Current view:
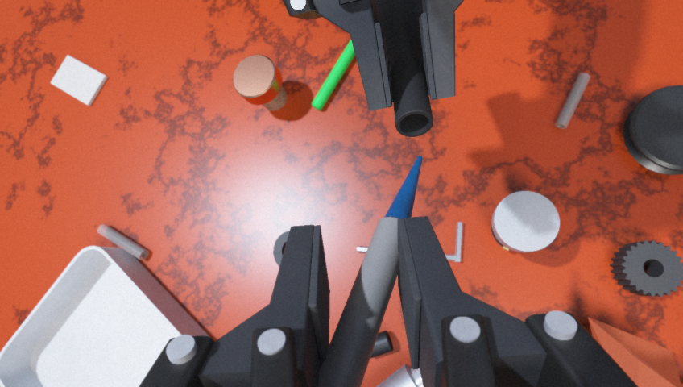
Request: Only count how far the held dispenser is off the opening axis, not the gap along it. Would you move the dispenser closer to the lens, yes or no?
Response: Yes

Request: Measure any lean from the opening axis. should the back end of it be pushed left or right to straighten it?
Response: right

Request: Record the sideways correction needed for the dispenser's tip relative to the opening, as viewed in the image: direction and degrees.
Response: Left, 20°

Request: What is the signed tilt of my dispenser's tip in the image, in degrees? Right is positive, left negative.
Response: 20°

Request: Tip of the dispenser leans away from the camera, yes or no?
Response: Yes

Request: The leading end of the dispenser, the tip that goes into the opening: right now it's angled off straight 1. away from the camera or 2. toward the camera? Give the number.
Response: 1
